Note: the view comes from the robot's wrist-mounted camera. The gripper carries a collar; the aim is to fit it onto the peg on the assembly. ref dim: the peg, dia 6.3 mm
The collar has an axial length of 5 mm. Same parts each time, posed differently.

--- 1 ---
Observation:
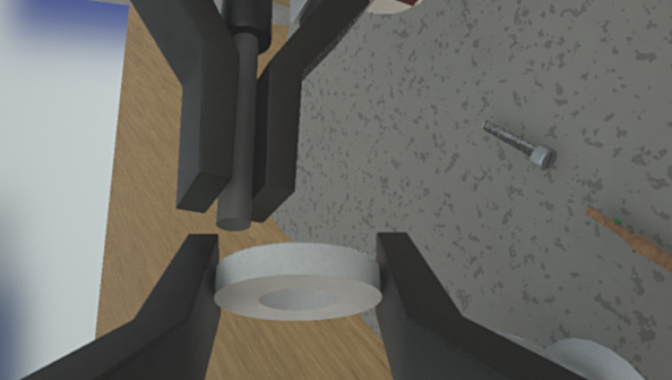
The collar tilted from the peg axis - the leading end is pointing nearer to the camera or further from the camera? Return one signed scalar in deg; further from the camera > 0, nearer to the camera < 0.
0
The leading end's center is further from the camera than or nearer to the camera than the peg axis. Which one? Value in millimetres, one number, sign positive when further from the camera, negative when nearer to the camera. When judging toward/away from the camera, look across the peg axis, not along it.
5.9
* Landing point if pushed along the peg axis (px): [297, 237]
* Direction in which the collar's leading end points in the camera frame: [-0.01, -0.82, 0.57]

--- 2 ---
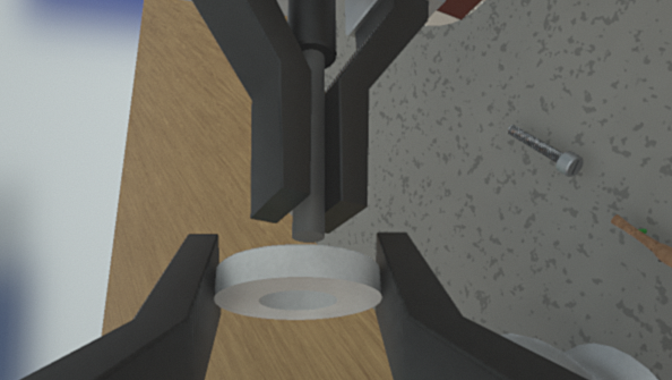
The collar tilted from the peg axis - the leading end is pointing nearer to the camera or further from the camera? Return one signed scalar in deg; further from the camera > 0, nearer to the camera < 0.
0
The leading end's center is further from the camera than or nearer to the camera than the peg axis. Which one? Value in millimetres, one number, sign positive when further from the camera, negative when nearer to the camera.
0.0
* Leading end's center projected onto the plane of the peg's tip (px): [298, 236]
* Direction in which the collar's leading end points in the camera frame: [-0.01, -0.83, 0.55]

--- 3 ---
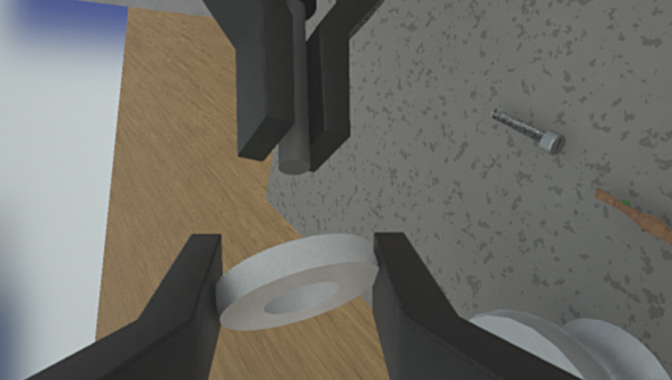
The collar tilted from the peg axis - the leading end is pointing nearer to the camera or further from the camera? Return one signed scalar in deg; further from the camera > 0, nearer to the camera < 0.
1
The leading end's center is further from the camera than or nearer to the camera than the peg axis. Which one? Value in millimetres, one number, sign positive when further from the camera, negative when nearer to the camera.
5.0
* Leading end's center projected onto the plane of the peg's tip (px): [293, 179]
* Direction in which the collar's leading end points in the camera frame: [-0.28, -0.78, 0.56]

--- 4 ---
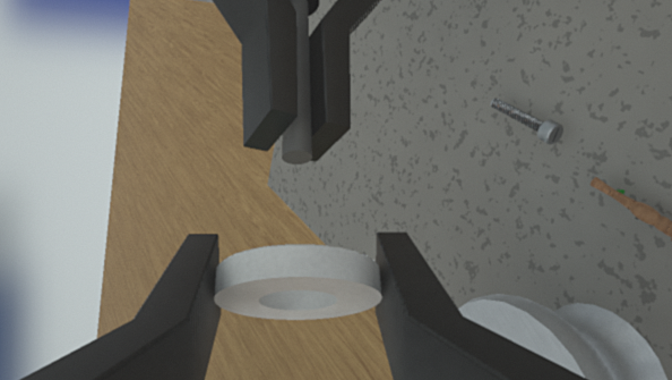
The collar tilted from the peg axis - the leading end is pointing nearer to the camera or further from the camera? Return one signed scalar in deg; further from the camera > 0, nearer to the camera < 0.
0
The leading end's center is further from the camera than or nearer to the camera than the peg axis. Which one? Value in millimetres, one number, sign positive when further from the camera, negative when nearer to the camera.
0.0
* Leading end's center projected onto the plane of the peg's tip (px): [296, 157]
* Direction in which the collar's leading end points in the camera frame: [-0.01, -0.83, 0.55]

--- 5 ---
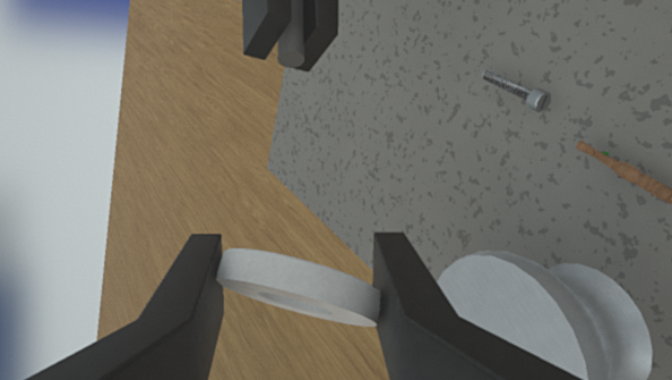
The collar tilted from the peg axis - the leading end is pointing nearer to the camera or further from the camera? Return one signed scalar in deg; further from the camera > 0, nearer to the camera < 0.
-8
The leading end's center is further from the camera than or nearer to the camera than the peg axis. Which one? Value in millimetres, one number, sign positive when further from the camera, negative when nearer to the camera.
0.2
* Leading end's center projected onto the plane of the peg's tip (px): [299, 60]
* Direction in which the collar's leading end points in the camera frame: [0.25, -0.87, 0.42]

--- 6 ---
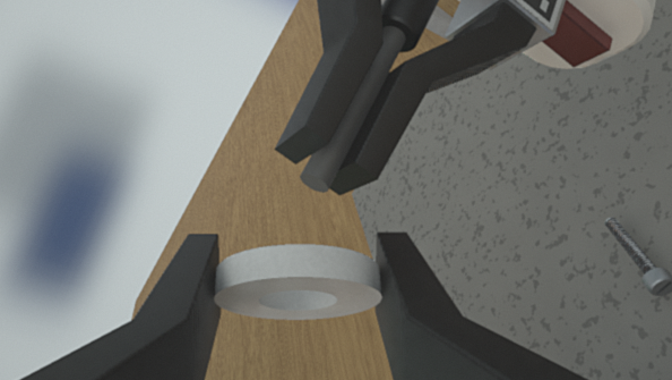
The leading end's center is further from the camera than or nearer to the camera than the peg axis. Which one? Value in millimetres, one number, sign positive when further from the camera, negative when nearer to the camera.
0.4
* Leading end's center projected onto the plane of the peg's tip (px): [335, 196]
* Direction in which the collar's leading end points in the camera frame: [-0.01, -0.83, 0.55]
